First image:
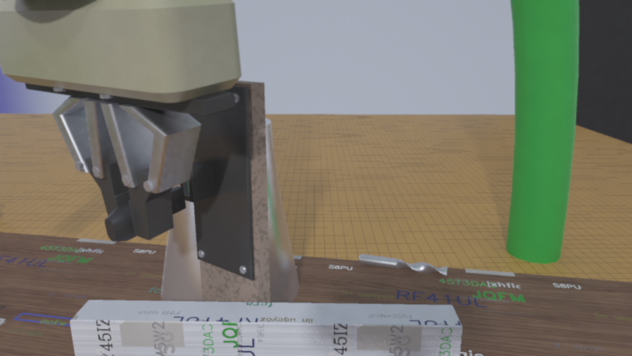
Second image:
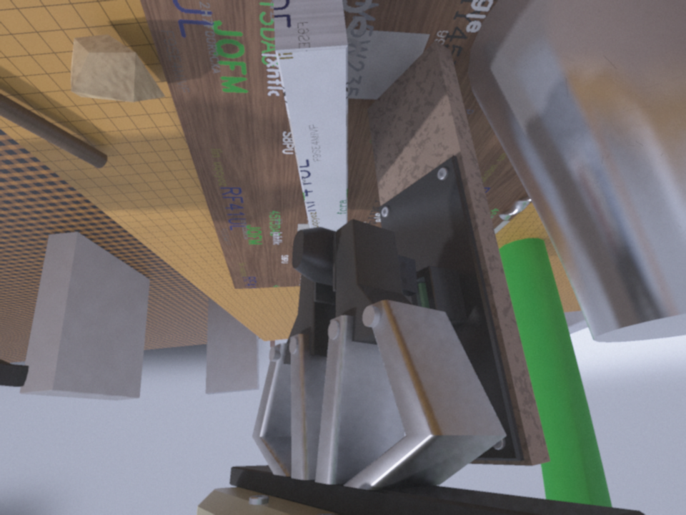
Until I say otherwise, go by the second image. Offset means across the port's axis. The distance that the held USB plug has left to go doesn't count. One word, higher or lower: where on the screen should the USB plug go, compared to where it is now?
lower
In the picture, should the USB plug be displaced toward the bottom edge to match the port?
Yes
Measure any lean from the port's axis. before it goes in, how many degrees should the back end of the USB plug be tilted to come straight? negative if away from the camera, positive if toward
+4°
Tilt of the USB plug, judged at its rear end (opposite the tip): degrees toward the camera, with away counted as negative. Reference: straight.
-4°
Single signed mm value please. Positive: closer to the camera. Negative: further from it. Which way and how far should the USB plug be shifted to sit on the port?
2.3
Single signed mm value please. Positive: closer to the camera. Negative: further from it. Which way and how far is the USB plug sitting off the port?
-2.3
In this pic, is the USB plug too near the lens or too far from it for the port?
Too far
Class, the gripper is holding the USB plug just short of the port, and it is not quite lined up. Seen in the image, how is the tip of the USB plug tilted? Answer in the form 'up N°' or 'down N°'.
down 4°
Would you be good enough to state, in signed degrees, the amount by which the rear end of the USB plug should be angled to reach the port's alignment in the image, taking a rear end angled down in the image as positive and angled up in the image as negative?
+4°
